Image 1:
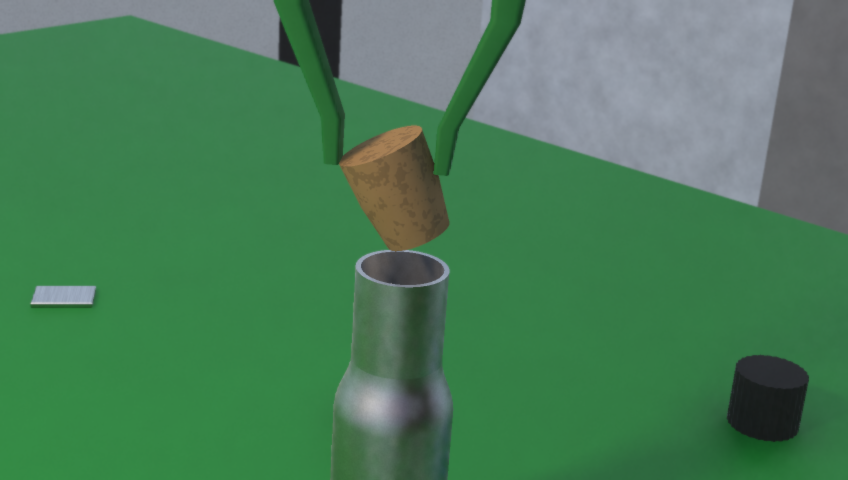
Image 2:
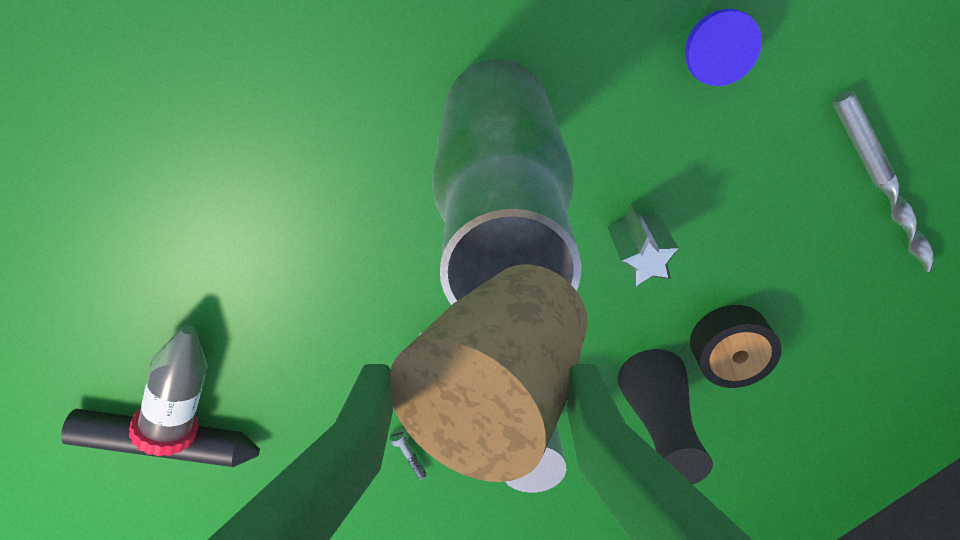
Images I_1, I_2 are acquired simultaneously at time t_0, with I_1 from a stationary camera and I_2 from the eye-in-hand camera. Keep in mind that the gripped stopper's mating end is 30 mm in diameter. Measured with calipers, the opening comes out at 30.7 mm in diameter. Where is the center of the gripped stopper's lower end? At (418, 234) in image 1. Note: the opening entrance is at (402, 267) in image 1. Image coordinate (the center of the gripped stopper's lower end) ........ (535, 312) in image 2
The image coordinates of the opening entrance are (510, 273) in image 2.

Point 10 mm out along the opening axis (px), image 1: (404, 242)
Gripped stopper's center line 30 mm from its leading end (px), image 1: (386, 160)
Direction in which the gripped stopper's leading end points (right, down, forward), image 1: [0.37, 0.87, 0.32]
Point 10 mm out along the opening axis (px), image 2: (512, 295)
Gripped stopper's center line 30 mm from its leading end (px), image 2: (477, 394)
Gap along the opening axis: 14 mm
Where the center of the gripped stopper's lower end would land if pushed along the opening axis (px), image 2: (531, 279)
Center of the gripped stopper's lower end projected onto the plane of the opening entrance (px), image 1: (416, 271)

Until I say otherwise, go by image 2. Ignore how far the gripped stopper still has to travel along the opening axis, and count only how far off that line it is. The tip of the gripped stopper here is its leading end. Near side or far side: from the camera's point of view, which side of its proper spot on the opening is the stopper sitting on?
Far side

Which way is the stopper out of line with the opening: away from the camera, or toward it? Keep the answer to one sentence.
It is out of line away from the camera.

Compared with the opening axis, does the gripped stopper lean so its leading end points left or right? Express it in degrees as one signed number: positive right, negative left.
+26

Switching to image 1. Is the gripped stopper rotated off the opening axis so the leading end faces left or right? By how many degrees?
Right, 26°

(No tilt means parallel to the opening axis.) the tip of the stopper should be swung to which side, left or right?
left
